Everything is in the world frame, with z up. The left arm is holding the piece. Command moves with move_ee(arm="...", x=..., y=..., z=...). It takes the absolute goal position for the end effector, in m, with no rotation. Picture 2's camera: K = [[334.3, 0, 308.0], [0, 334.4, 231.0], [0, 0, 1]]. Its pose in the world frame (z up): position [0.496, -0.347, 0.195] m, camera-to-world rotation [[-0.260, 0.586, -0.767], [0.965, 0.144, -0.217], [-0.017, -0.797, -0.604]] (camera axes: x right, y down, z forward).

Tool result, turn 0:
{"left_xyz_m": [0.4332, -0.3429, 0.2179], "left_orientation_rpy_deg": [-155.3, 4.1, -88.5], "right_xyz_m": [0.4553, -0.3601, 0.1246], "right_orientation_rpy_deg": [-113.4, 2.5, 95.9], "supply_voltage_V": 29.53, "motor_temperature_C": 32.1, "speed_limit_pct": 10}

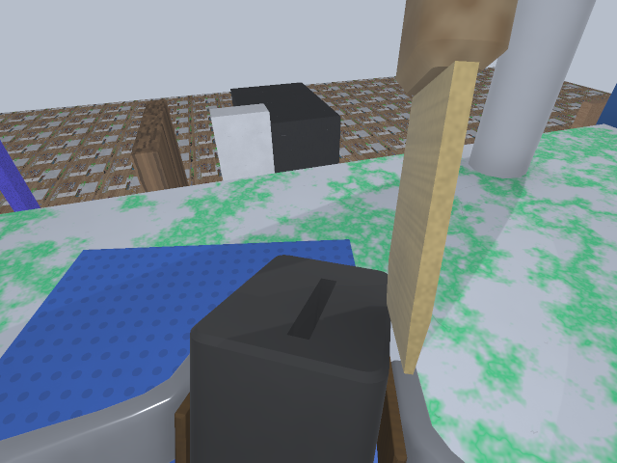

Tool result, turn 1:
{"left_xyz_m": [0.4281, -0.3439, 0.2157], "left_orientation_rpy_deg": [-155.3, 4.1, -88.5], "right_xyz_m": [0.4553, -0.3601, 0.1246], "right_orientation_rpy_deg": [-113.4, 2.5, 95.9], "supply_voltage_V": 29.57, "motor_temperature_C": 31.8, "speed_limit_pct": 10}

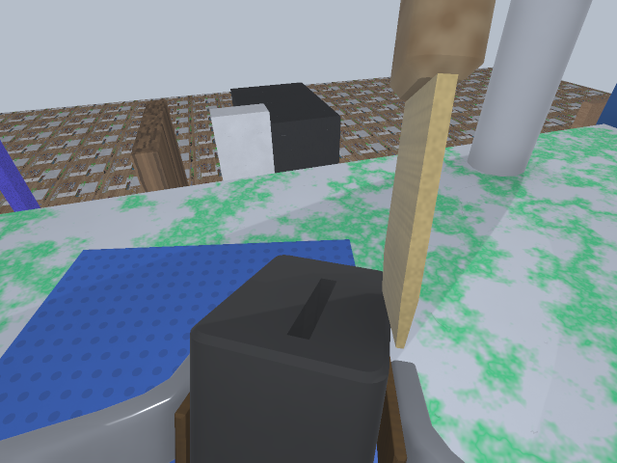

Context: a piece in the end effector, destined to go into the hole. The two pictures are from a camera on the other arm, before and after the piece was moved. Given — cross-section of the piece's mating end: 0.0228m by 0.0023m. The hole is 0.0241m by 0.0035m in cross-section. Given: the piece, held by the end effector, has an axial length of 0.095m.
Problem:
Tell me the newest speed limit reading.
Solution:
10%
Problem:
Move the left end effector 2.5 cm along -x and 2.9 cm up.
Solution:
move_ee(arm="left", x=0.4031, y=-0.3439, z=0.2447)
